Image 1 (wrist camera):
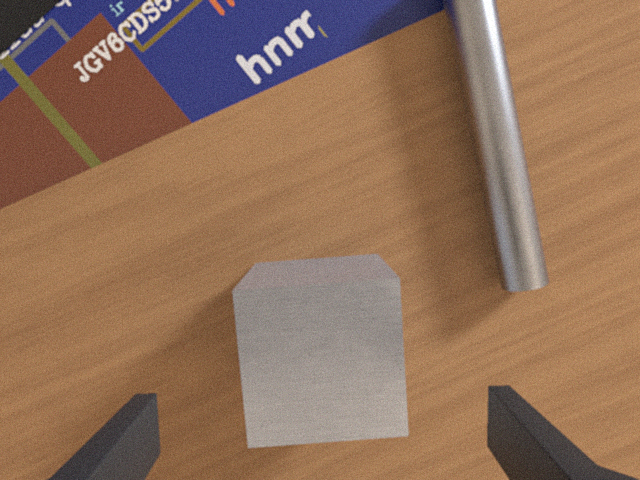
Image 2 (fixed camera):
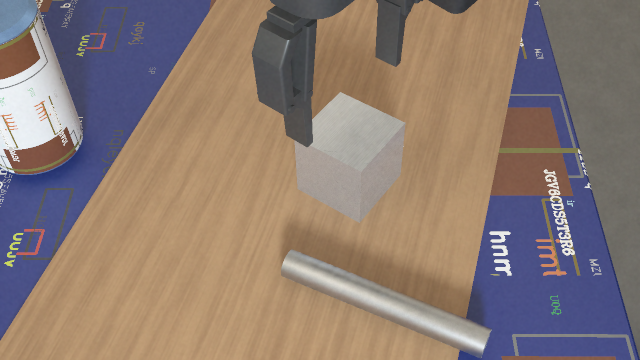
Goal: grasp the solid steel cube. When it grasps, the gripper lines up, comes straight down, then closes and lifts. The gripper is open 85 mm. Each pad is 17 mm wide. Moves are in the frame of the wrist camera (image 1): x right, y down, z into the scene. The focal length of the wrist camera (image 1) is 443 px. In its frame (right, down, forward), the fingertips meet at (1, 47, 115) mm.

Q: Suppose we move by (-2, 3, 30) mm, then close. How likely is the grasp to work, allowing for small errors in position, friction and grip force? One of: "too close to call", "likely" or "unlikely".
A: too close to call

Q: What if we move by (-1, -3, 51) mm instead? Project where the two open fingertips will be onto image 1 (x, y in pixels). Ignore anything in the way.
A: (204, 358) and (432, 353)

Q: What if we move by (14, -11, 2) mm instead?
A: (215, 377) and (538, 369)

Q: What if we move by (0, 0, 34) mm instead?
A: (195, 382) and (449, 376)
